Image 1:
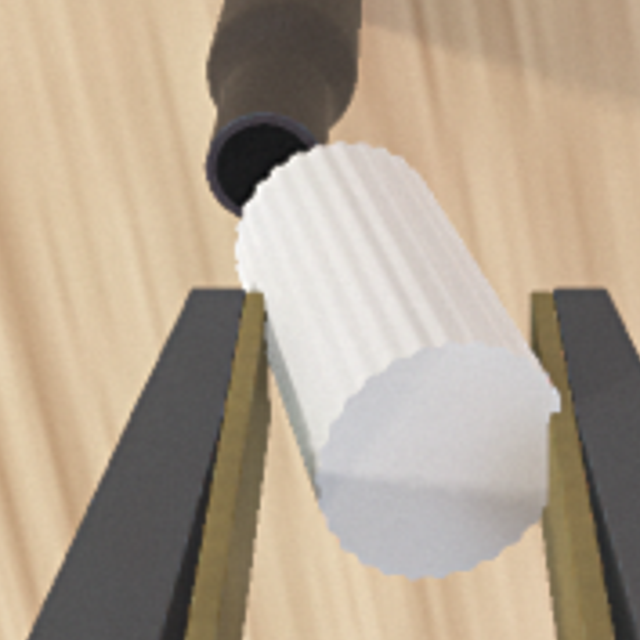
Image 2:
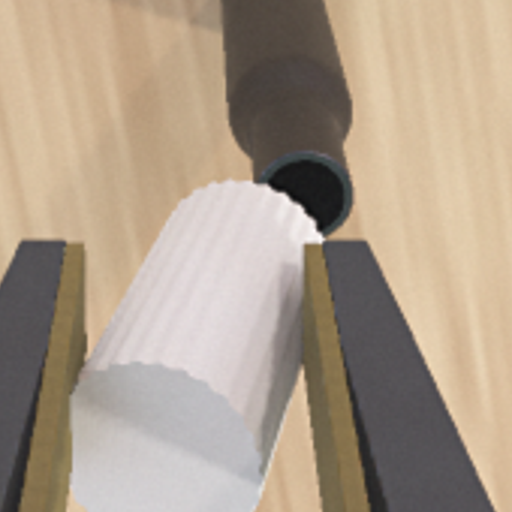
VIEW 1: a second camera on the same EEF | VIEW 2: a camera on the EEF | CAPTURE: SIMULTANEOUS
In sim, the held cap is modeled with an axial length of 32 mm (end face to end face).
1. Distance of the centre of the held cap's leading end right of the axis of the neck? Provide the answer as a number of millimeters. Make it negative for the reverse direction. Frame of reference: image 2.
-7.0
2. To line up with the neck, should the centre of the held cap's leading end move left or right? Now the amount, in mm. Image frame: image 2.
right, 7.0 mm
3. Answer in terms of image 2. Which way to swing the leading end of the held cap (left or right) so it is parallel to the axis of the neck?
left
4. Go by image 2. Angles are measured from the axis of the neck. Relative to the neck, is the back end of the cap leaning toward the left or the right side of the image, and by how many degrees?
Toward the left side, 15 degrees
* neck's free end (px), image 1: (264, 169)
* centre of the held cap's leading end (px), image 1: (337, 238)
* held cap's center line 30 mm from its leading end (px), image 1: (438, 448)
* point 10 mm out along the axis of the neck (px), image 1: (255, 221)
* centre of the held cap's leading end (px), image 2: (244, 258)
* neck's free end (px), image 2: (304, 197)
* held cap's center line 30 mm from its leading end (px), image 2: (162, 447)
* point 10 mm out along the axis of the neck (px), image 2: (312, 243)
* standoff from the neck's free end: 13.0 mm
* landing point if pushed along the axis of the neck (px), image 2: (240, 197)
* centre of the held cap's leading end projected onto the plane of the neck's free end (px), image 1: (342, 169)
